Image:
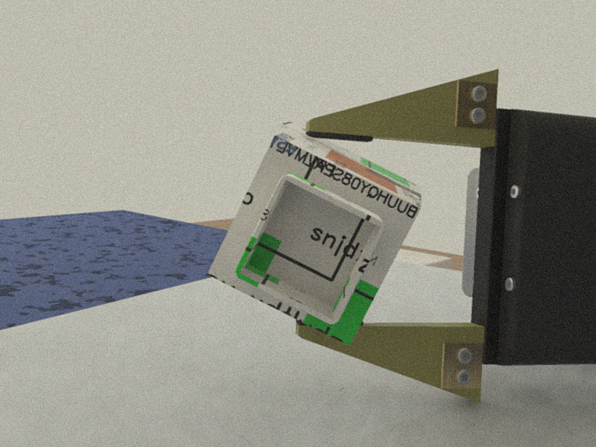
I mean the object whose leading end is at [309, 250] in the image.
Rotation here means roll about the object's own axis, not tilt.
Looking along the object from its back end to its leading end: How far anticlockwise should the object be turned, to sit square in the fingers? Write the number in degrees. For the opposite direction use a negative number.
-24
